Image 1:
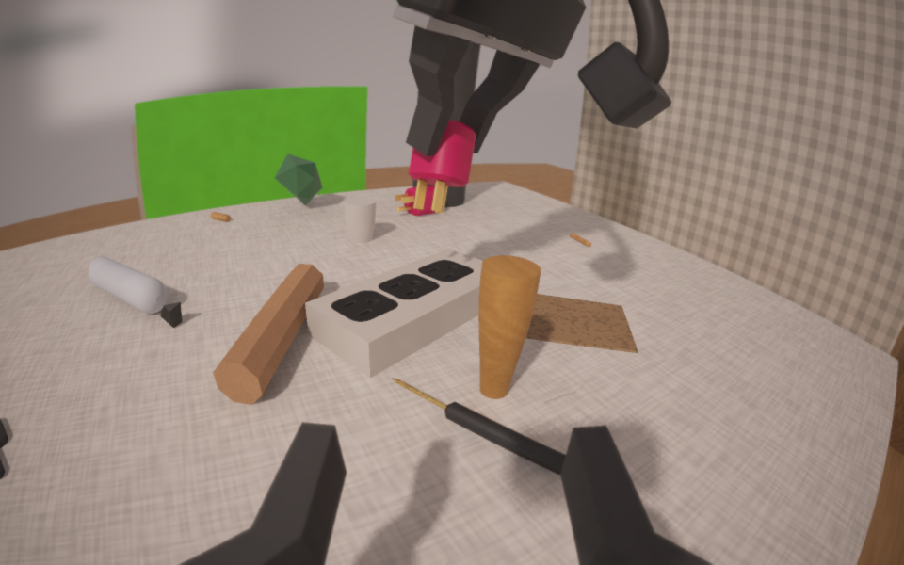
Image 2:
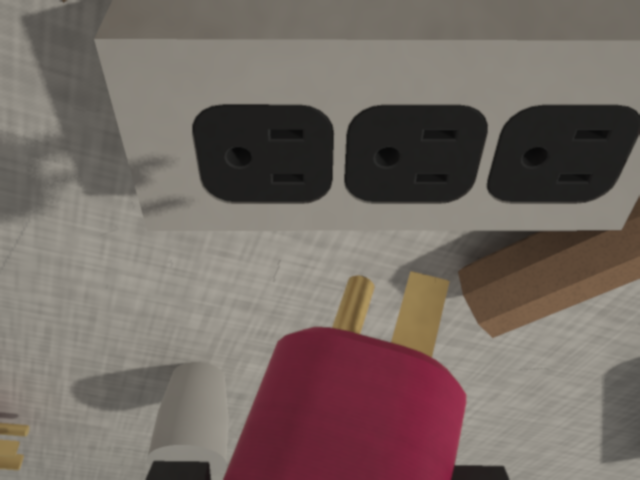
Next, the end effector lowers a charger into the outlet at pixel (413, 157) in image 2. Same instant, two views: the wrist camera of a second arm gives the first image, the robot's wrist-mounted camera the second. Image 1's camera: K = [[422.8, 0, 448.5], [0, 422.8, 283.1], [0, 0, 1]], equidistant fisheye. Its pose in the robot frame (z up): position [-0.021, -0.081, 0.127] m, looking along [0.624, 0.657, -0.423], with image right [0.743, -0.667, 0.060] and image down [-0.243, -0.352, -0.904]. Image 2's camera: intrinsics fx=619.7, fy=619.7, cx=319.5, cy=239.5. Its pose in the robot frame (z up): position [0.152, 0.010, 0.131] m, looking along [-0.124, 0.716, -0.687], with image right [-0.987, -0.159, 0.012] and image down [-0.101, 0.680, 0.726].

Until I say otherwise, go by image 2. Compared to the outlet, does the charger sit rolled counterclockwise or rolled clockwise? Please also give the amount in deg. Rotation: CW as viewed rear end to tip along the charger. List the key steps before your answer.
Across its tip, its midline runs from (349, 278) to (443, 302)
Matched to the outlet, that would run from (349, 277) to (443, 302)
So it's rolled about 1° counterclockwise
Answer: 1° counterclockwise
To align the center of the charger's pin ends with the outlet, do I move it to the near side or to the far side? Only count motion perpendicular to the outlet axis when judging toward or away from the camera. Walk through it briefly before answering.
Image 2: tip at (395, 290), outlet at (413, 157)
Image 1: tip at (432, 211), outlet at (409, 285)
Let g be the gap along the axis, d the offset away from image 2's camera, and s the offset to the right in image 2
s ≈ -7.3 mm
In image 2 it looks 21.3 mm out along the axis: 0.64 g + 0.77 d + 0.03 s = 21.3
In image 1 it looks 11.9 mm across the axis (right is positive): -0.85 d - 0.52 s = 11.9
Solving: g = 45.1 mm, d = -9.5 mm
Answer: Far side
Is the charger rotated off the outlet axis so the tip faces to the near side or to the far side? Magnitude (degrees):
3° to the near side
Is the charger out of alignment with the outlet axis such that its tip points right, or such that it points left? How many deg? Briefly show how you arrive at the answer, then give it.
Tip at (395, 290)
30 mm back along its center line: (346, 461)
If it were straight, that would be at (416, 461)
The difference has a component of 71.3 px left
At about 7.15 px/mm, that's 71.3 / 7.15 = 10.0 mm
Its rear end leans asin(10.0 / 30) = 19° that way, so its tip points right
Answer: 19° right
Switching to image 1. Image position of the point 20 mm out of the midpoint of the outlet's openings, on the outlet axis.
(409, 253)
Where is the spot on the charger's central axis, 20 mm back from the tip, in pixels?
(438, 176)
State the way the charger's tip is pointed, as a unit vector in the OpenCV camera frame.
[-0.16, 0.98, 0.10]
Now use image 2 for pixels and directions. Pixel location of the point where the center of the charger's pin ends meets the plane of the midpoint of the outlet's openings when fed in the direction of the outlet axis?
(375, 130)
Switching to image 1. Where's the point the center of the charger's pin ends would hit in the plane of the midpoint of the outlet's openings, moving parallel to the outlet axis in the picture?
(429, 285)
